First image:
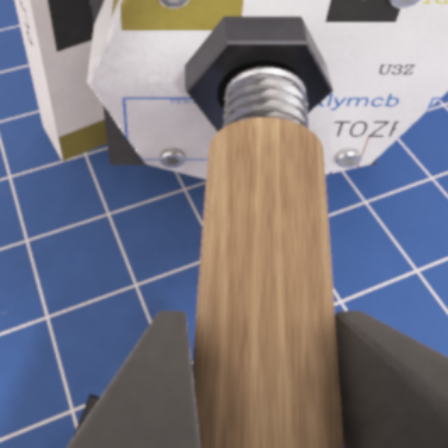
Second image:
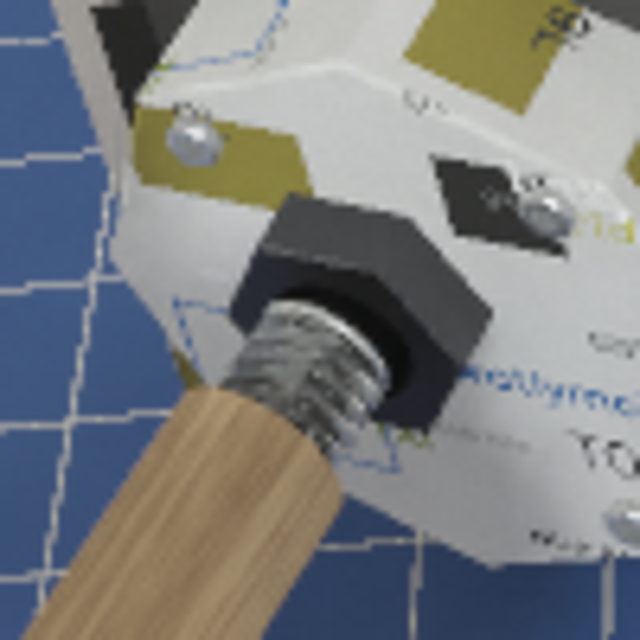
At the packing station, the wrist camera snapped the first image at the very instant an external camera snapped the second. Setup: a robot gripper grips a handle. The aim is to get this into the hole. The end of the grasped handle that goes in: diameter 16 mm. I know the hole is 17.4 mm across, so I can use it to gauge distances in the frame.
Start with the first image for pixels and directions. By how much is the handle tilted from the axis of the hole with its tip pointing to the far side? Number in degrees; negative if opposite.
-2.5
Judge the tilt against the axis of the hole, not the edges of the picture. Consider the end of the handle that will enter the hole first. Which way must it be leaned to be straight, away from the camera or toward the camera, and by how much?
Away from the camera, 2.5°
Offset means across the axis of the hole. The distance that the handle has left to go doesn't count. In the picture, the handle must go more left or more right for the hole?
More left
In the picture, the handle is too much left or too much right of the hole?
Too much right
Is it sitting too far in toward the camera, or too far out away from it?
Too far in toward the camera
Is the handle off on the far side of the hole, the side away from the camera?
No
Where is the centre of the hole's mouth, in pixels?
(259, 92)
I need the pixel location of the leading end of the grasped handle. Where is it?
(265, 93)
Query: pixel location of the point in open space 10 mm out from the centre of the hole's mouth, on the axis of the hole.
(265, 129)
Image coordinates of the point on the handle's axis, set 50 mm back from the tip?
(264, 356)
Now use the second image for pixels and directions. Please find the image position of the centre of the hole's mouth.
(342, 342)
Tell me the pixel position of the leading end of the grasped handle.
(329, 347)
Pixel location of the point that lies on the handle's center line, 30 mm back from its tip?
(182, 574)
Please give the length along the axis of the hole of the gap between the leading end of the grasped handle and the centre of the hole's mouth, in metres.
0.0030 m
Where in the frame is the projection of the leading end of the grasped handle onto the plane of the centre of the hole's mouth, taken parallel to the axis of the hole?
(341, 325)
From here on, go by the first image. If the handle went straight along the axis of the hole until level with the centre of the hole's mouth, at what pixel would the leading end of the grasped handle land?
(263, 82)
